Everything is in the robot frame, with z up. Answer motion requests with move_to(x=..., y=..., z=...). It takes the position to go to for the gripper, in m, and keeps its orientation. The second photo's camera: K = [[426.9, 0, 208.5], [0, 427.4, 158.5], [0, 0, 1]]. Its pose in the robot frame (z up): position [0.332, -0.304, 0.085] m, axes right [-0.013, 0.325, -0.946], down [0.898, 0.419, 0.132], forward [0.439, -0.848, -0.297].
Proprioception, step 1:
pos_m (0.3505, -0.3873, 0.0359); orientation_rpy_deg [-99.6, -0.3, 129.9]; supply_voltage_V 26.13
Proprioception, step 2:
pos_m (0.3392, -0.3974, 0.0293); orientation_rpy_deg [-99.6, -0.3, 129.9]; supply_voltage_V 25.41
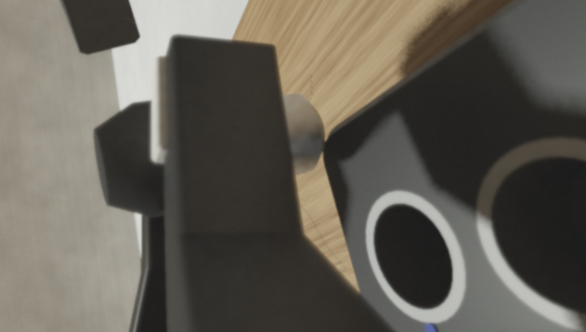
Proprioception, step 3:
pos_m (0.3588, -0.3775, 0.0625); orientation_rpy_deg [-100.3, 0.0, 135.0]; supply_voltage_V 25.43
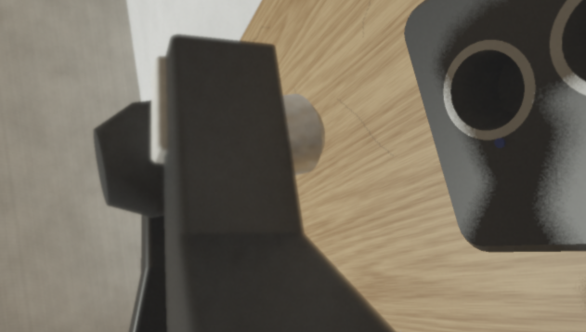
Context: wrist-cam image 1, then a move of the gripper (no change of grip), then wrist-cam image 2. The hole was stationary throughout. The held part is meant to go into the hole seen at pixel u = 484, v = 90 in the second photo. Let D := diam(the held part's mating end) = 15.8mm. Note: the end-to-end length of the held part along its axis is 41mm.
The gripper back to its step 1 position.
move_to(x=0.3505, y=-0.3873, z=0.0359)
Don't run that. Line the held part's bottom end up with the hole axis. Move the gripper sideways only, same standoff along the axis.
move_to(x=0.3513, y=-0.3705, z=0.0625)
